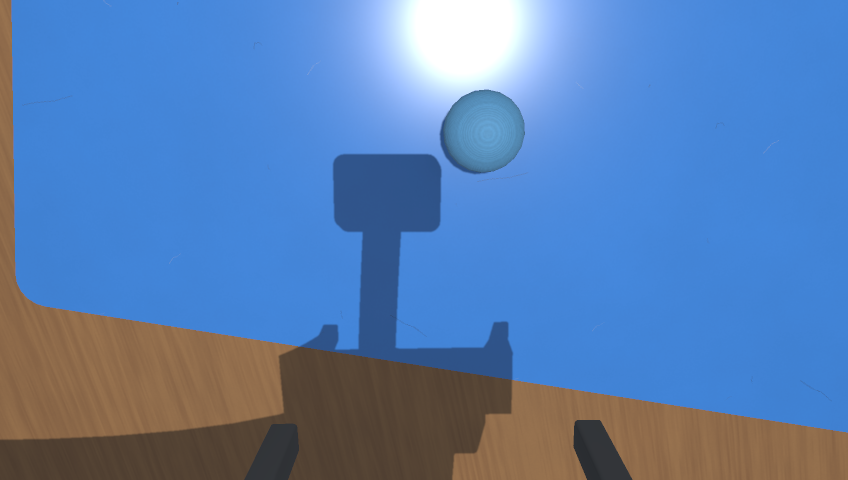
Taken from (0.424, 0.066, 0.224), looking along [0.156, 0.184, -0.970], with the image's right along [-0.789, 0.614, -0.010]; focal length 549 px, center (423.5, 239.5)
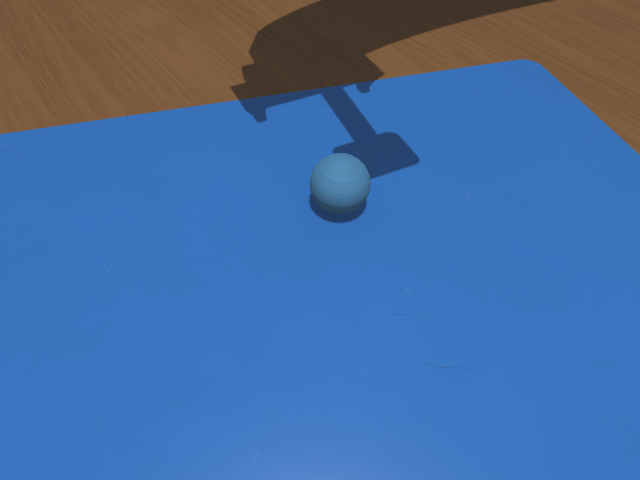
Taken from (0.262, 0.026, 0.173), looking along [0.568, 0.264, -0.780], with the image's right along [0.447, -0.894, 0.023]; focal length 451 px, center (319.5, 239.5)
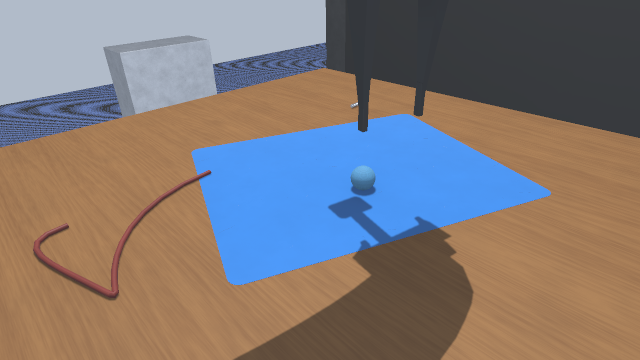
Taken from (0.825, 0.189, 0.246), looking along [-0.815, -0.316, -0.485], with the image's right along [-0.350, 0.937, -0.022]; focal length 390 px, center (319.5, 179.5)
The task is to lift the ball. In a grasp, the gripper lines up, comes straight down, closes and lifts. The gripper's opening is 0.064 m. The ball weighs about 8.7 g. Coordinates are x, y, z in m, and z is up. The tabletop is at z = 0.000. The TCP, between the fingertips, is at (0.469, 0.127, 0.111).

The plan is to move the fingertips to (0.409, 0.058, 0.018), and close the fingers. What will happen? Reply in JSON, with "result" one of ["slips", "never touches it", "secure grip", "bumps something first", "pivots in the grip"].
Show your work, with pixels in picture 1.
Open fingertips: (360, 59) and (539, 55)
Their height above the table: 0.018 m
Way in: clear.
Between the pads: nothing. They close 0.009 m to the side of it.
Answer: {"result": "never touches it"}

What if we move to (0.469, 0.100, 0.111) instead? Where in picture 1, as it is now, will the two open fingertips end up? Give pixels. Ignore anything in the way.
(222, 355) and (507, 351)

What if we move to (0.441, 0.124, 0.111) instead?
(386, 360) and (671, 356)
